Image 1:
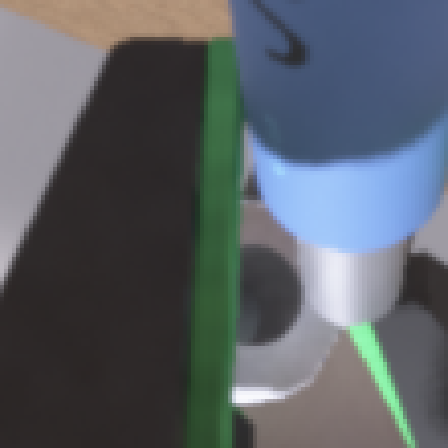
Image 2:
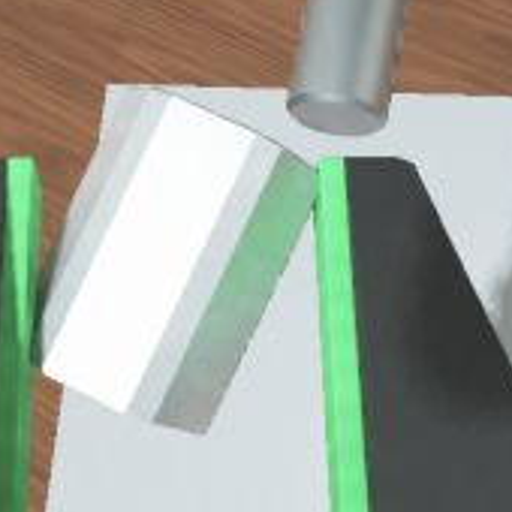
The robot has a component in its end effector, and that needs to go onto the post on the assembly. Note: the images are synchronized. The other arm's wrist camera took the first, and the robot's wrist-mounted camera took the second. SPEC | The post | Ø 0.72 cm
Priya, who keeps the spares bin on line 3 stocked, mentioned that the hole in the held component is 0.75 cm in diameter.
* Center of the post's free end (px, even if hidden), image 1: [352, 279]
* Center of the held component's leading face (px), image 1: [253, 295]
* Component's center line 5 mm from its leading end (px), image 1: [240, 302]
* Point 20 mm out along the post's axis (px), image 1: [351, 351]
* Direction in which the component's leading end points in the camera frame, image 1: [0.29, -0.16, -0.94]
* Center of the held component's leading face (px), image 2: [227, 131]
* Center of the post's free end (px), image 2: [335, 119]
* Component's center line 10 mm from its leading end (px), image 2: [166, 260]
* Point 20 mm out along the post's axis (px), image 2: [283, 398]
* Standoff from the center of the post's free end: 2.4 mm
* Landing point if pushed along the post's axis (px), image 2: [234, 99]
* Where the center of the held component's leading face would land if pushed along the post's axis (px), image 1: [251, 285]
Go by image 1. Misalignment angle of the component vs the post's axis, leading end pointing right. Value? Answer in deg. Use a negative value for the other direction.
14
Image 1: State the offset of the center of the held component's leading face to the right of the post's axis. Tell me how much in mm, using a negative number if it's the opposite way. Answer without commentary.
-7.3
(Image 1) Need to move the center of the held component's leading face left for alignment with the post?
No
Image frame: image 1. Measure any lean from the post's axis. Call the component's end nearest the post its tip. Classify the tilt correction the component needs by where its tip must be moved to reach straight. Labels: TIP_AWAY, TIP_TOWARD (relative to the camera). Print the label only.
TIP_AWAY
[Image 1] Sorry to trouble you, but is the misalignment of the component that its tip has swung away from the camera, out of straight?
No
